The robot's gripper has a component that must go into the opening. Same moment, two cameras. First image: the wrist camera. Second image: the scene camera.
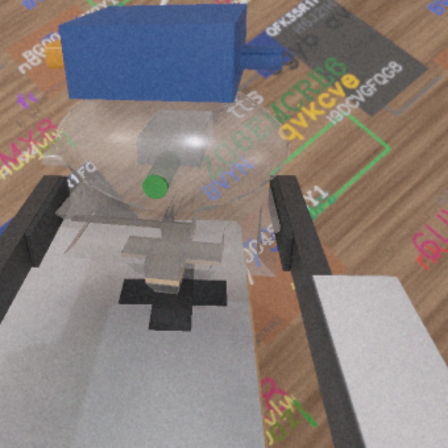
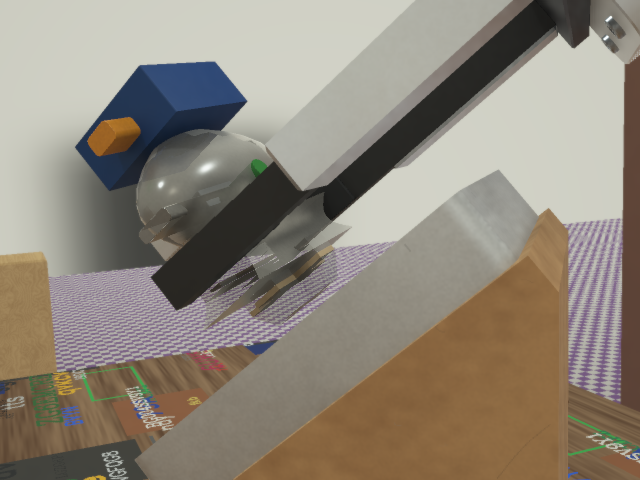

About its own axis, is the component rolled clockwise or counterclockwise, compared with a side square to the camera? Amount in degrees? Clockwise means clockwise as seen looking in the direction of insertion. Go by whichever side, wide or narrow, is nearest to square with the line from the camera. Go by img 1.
14° clockwise

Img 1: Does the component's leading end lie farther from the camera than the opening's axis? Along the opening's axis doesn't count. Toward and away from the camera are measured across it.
yes

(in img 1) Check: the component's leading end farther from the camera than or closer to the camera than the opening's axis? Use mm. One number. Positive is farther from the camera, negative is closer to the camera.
3.7

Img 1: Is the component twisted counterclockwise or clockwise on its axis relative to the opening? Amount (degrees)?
8° clockwise

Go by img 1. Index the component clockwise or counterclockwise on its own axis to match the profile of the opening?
counterclockwise

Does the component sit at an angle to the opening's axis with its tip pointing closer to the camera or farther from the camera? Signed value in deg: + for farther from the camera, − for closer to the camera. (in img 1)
0

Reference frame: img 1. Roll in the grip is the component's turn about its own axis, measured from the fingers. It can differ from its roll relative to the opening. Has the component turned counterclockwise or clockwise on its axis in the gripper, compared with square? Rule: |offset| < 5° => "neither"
clockwise
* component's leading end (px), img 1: x=174, y=270
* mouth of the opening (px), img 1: x=173, y=291
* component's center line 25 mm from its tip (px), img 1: x=170, y=192
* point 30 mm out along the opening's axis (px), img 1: x=169, y=197
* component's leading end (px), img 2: x=308, y=302
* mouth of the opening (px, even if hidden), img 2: x=329, y=306
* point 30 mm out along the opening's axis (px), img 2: x=256, y=217
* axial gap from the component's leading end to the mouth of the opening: 4.4 mm
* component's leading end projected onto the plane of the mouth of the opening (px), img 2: x=318, y=315
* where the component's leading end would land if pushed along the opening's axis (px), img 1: x=174, y=282
